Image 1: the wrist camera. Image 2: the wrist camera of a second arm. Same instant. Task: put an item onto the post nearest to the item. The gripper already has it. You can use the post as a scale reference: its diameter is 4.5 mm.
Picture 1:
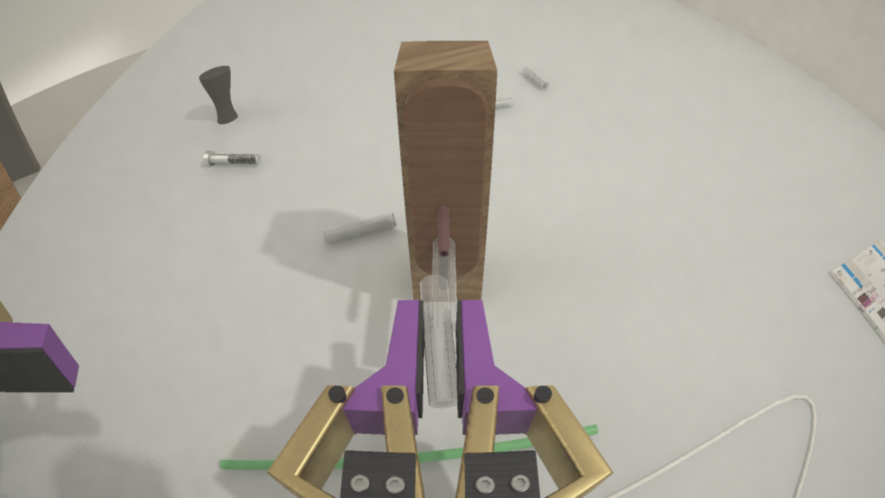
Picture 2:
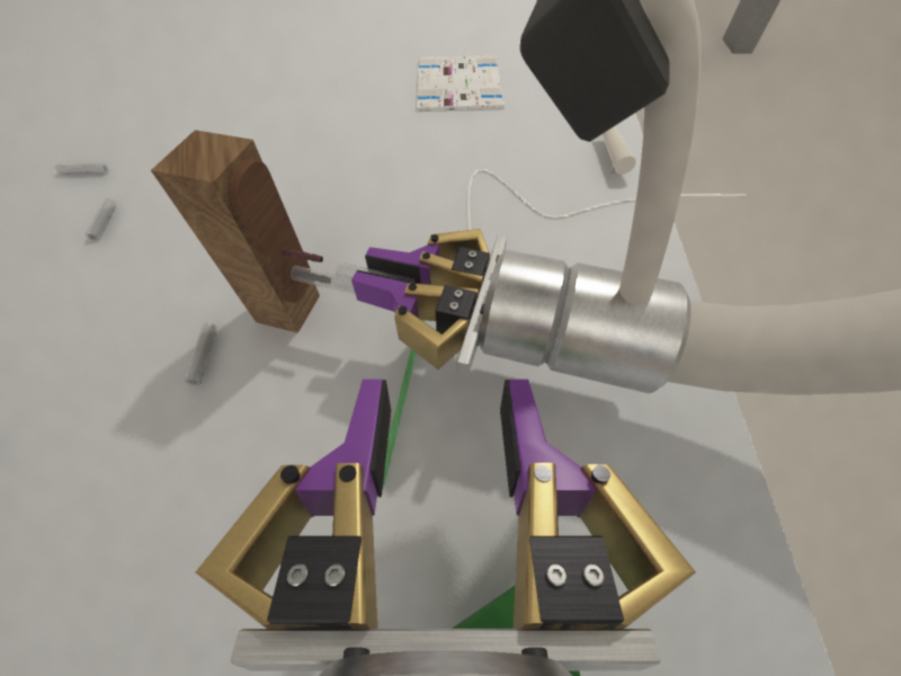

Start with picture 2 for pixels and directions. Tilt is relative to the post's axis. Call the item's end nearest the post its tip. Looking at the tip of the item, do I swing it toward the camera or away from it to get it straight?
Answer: Away

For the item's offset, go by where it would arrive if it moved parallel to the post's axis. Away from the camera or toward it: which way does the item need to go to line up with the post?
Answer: away

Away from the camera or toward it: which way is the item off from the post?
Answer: toward

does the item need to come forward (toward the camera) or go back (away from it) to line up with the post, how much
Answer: back, 1 mm

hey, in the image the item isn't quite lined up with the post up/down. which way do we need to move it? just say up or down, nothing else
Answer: up

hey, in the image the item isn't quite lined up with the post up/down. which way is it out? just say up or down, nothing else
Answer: down

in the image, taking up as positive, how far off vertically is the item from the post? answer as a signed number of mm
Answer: -4 mm
